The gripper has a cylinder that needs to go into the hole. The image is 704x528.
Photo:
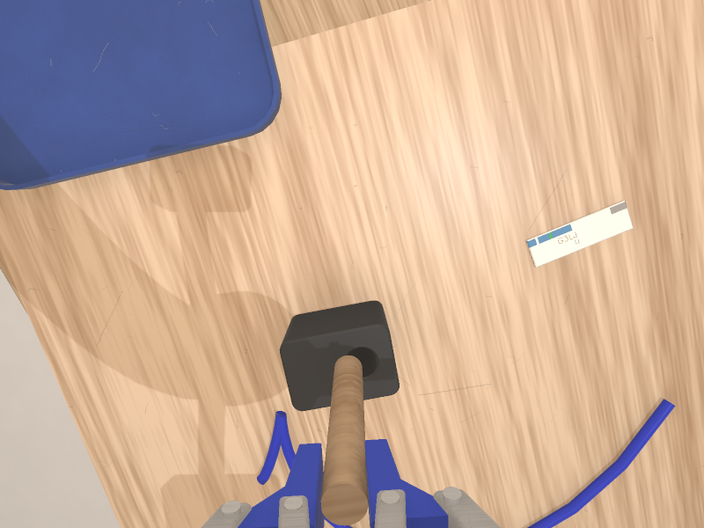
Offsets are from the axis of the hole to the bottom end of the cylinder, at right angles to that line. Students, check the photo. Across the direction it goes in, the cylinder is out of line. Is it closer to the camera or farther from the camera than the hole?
Closer
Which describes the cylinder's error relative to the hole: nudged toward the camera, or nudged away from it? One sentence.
It's nudged toward the camera.
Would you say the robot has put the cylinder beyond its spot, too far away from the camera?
No
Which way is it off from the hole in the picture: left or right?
Left
